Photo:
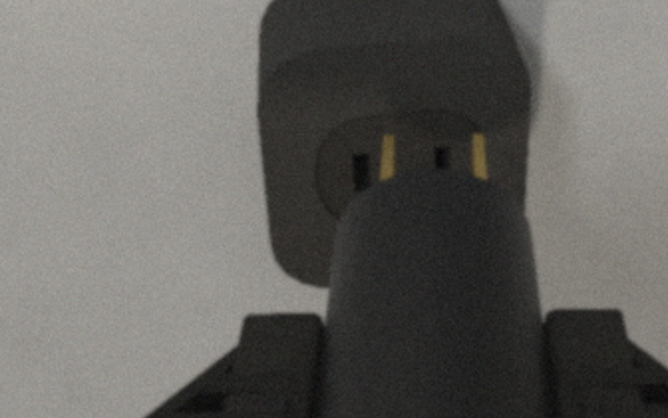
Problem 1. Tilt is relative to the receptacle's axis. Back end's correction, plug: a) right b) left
a
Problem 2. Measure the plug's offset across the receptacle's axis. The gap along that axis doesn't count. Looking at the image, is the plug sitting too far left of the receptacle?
No
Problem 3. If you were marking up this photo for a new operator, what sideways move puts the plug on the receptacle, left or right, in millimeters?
Left, 5.2 mm
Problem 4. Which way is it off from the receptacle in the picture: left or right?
Right
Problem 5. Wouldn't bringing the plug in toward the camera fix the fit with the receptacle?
No
